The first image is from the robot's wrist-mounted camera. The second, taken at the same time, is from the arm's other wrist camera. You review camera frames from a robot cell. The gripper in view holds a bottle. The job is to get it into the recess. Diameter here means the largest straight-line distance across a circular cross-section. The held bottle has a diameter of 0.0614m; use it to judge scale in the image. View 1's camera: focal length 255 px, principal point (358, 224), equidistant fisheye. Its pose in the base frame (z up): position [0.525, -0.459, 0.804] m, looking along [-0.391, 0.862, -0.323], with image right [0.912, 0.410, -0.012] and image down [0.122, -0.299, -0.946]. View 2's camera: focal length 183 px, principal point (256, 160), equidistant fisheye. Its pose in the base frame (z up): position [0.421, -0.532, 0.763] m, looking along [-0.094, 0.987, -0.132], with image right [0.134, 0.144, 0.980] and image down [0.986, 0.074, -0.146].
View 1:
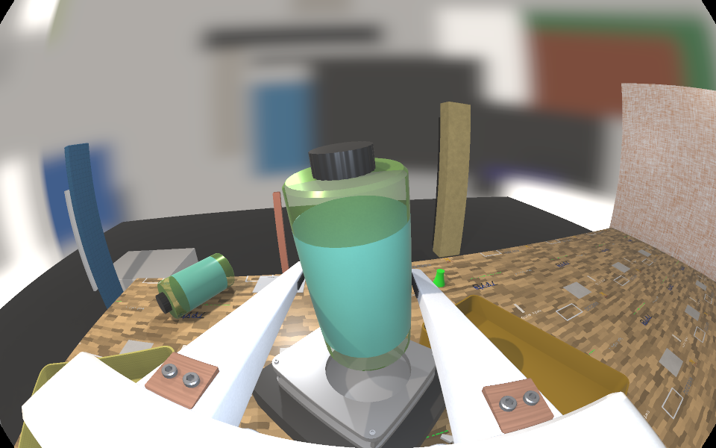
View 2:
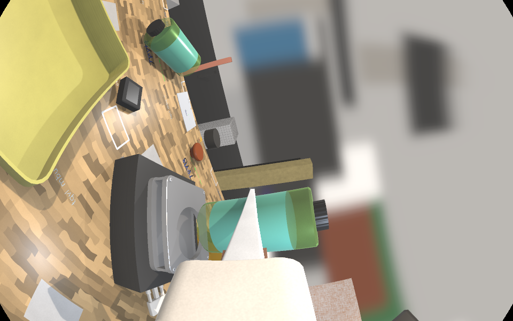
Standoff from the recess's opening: 22.8 mm
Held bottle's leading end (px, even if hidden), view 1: (368, 337)
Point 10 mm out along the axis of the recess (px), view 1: (368, 358)
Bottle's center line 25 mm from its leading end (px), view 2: (229, 226)
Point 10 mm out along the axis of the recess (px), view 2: (198, 233)
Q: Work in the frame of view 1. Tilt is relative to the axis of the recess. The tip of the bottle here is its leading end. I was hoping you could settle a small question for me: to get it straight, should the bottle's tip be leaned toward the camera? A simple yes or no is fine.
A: Yes
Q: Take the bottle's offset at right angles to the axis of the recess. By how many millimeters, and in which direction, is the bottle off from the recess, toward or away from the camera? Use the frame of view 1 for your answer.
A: 10.4 mm away from the camera
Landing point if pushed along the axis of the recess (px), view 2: (194, 227)
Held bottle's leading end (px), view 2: (210, 227)
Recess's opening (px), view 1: (368, 367)
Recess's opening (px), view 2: (191, 233)
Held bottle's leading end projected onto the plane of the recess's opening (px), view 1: (367, 357)
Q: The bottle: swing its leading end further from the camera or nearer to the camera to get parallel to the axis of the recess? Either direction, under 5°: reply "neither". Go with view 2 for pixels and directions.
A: Nearer
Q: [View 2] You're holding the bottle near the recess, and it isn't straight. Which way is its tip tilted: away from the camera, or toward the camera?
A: away
